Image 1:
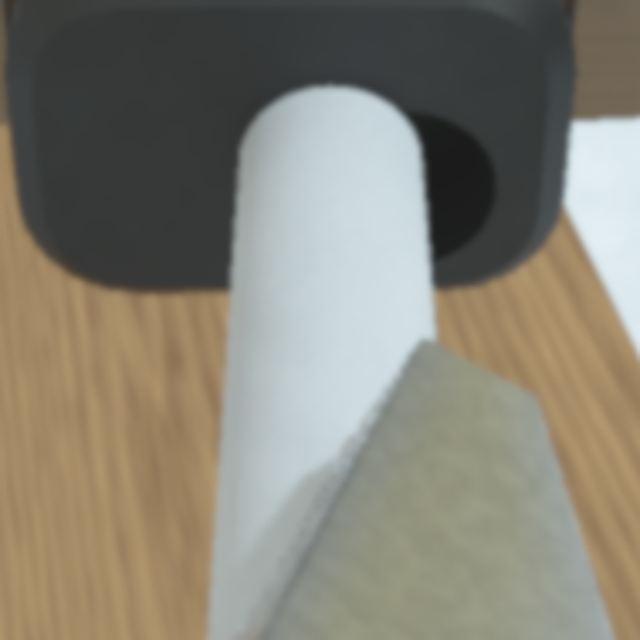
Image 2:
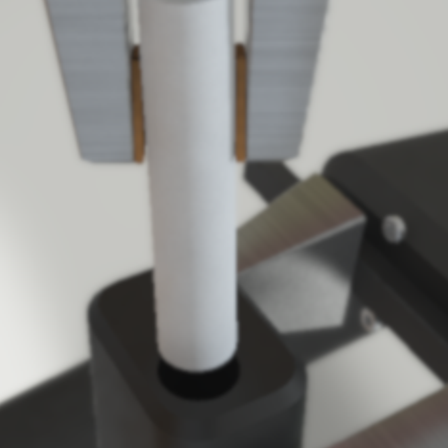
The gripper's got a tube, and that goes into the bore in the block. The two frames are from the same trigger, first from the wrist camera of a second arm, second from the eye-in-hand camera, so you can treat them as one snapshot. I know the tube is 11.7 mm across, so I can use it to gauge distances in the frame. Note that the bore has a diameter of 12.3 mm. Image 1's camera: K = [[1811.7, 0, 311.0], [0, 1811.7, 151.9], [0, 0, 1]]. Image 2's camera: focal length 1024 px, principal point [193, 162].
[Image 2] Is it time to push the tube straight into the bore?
Not yet. Shift the tube 5 mm towards the camera. Then guide it straight in.
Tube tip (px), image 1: [330, 164]
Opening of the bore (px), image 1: [403, 191]
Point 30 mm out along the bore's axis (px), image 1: [435, 517]
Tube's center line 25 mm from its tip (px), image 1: [332, 426]
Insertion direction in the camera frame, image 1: [-0.01, -0.54, 0.84]
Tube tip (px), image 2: [197, 342]
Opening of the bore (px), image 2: [198, 369]
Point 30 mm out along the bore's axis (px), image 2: [197, 207]
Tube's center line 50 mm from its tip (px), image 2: [187, 47]
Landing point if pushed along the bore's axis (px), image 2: [197, 343]
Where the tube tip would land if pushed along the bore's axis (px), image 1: [330, 162]
